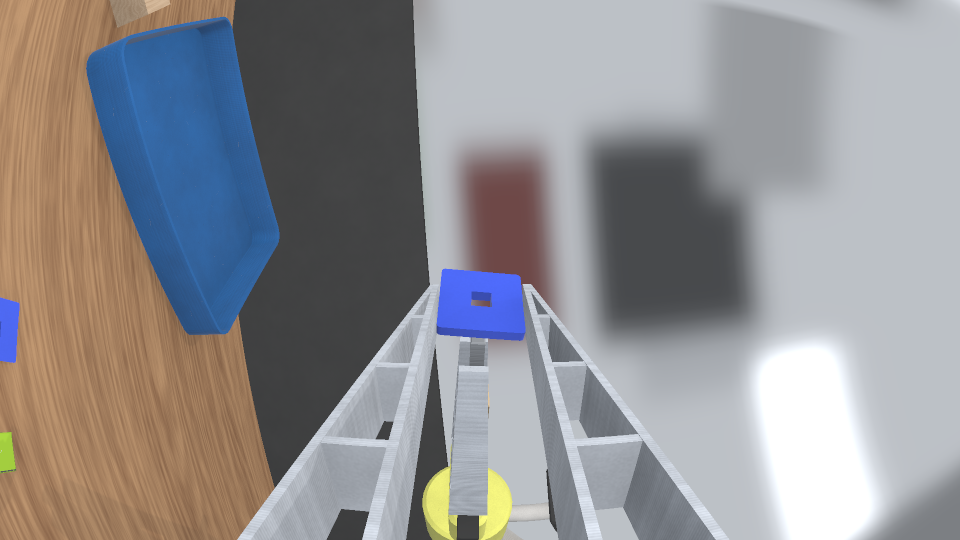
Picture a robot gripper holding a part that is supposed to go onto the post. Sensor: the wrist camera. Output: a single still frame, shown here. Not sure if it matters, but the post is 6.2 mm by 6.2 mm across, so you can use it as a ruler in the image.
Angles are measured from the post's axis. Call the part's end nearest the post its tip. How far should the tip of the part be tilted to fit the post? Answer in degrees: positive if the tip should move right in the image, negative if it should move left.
+4°

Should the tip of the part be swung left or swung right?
It should be swung right.

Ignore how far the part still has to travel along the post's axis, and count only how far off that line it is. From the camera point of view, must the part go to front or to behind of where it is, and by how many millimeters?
To behind, 5 mm

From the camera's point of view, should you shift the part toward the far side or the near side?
The far side
